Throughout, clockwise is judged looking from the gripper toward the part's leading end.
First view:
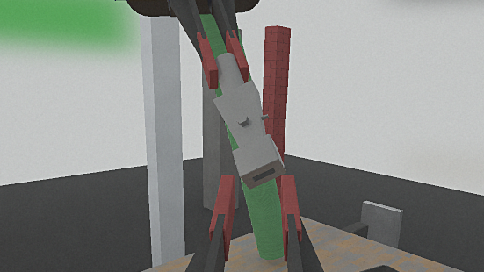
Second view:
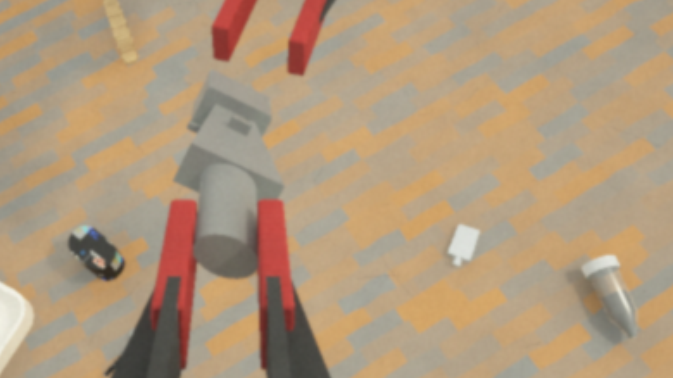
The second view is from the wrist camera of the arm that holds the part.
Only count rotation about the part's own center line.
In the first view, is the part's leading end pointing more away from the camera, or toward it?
toward
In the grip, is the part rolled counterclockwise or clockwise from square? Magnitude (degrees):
clockwise, 27 degrees
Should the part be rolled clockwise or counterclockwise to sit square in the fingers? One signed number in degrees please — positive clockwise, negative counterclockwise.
-27
